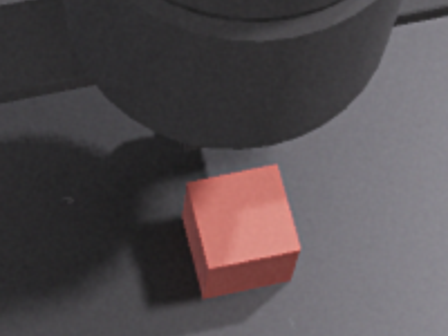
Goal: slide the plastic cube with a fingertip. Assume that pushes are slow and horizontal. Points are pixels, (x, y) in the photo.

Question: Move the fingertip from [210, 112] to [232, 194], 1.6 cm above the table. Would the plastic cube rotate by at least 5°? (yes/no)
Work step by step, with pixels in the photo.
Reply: In the photo, it goes mostly down.
The center of mass is at [239, 232]. Projected to the push's height, it's at [241, 224].
The push's line passes through the center of mass.
Pushing down, through the center of mass, slides it with almost no turn.
Answer: no
